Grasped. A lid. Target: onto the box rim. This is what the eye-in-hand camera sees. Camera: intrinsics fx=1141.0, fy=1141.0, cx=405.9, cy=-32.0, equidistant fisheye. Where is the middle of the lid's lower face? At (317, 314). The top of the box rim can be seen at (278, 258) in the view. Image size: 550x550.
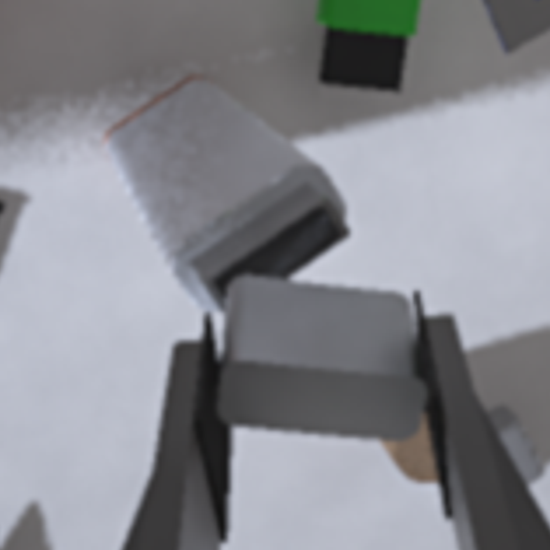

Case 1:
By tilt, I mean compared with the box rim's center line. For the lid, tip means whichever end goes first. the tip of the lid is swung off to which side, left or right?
right
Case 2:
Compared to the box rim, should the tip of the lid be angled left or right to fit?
Left.
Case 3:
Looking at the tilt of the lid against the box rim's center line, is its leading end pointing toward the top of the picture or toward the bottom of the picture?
Up
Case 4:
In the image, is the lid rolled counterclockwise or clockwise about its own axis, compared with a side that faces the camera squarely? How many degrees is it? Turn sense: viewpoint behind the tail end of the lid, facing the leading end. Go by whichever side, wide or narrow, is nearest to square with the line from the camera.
Clockwise, 10°
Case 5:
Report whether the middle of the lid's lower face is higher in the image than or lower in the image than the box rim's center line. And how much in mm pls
Lower, 7.8 mm
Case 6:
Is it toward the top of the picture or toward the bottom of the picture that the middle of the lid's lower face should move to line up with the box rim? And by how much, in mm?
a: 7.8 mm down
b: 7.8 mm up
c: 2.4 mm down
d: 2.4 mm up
b
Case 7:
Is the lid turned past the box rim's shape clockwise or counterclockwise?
clockwise
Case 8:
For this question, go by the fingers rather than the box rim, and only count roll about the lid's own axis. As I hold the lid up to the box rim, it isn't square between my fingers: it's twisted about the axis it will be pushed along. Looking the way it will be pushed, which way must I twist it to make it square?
Counterclockwise
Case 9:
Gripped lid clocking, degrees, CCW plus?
-14°
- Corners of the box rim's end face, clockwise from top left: (201, 283), (328, 196), (353, 234), (227, 320)
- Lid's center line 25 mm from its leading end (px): (322, 402)
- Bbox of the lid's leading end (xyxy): [225, 275, 409, 351]
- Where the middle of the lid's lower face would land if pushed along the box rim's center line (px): (302, 297)
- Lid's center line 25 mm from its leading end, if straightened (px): (367, 370)
